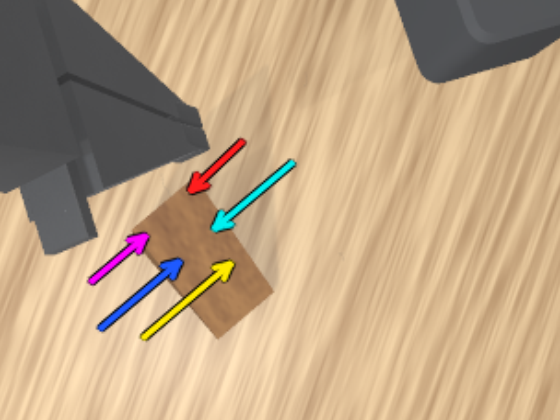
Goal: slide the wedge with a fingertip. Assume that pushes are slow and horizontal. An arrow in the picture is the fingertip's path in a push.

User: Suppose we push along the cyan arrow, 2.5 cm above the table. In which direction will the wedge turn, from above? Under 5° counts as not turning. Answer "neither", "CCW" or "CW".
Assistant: neither
